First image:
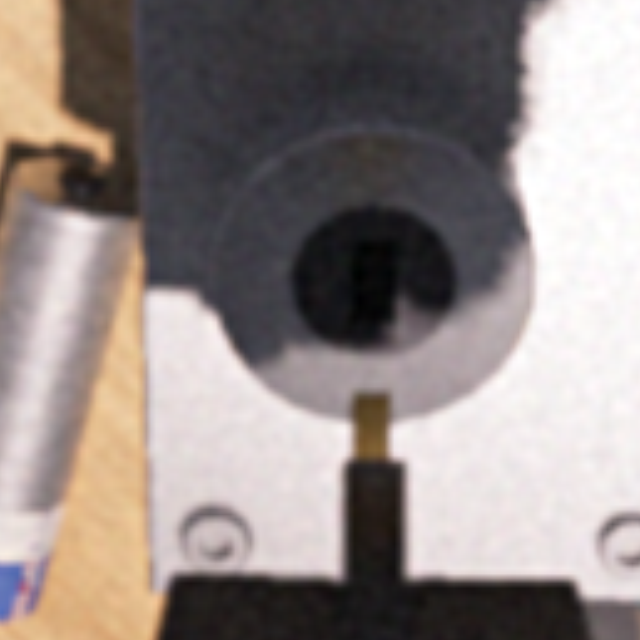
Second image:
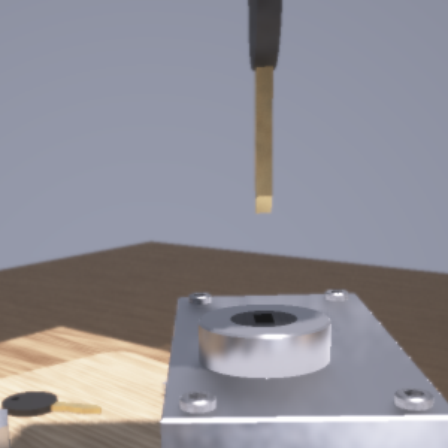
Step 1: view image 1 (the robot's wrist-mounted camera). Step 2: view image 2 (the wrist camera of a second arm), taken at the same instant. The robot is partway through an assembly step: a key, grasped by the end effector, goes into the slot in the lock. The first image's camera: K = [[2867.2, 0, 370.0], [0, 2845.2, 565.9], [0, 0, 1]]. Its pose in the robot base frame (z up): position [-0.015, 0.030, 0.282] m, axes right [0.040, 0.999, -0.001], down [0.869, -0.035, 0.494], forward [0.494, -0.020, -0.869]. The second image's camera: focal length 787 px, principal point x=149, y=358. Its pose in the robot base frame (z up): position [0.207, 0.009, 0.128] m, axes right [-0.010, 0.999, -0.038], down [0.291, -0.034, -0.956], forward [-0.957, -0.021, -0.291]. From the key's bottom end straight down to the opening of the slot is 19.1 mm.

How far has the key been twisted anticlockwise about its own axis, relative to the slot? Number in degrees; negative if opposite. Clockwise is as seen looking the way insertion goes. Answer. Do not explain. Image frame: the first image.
0
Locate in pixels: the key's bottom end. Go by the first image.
x=370, y=403
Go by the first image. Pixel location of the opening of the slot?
x=374, y=282
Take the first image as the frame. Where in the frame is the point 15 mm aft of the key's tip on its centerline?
x=370, y=511
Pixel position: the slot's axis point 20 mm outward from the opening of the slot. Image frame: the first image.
x=374, y=405
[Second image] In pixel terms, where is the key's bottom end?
x=263, y=212
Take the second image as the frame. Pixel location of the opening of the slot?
x=263, y=318
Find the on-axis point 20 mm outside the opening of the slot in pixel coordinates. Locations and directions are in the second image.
x=264, y=206
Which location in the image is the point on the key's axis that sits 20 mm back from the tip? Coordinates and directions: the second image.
x=263, y=90
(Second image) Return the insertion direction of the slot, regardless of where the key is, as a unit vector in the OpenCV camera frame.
[0.04, 0.96, 0.29]
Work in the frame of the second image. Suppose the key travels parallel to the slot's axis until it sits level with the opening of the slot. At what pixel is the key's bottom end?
x=262, y=319
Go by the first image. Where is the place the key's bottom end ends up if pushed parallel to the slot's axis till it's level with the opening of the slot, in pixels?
x=370, y=286
